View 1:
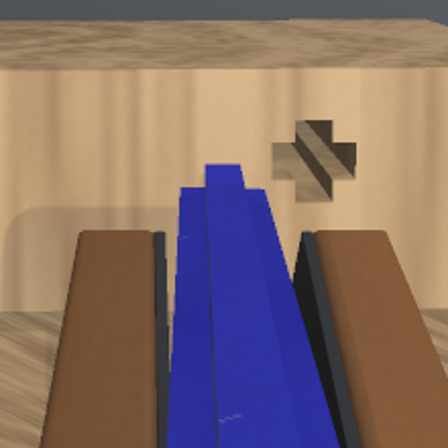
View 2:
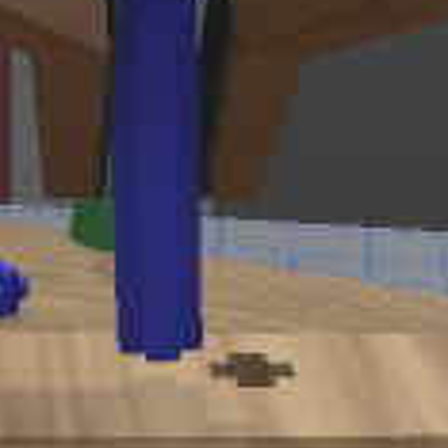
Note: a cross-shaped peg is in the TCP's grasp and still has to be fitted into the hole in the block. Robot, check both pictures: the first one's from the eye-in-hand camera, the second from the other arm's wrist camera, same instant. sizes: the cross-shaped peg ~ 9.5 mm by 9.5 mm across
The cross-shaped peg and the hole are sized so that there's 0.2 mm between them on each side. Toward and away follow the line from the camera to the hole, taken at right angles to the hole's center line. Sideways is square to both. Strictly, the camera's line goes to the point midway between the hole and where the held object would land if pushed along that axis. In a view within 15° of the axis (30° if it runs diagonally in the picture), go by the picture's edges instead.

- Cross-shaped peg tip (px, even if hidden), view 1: (222, 204)
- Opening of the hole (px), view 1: (314, 161)
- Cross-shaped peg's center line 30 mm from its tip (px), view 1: (238, 351)
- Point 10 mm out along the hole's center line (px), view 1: (336, 191)
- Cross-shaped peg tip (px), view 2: (159, 347)
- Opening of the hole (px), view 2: (251, 369)
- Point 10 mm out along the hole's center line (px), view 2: (257, 292)
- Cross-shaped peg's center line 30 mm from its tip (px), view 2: (152, 96)
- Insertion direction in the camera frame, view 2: [-0.03, 0.91, 0.42]
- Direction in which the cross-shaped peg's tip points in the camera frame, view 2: [0.04, 0.91, 0.42]
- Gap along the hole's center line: 4.4 mm
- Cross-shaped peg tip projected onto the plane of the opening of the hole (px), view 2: (158, 381)
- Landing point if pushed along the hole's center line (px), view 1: (218, 190)
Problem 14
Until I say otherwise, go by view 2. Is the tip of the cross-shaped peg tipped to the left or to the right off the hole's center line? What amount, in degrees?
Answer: Right, 4 degrees
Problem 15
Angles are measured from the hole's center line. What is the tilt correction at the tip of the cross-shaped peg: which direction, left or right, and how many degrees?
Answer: Left, 4°
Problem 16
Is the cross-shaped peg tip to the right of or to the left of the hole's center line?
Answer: Left
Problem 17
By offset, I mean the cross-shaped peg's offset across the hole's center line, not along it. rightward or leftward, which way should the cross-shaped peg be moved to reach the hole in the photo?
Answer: rightward
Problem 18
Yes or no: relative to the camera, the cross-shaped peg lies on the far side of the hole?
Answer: No
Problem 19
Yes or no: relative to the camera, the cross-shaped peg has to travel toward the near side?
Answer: No
